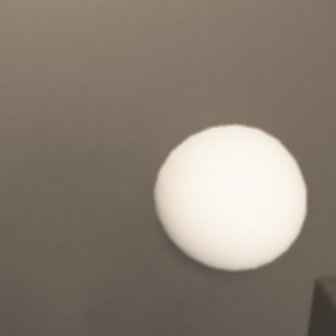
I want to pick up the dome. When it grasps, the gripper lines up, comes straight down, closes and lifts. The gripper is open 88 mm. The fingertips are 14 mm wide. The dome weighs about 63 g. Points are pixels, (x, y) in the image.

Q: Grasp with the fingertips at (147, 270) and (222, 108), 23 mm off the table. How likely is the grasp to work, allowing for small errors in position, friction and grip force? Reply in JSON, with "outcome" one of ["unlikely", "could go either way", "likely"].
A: {"outcome": "unlikely"}
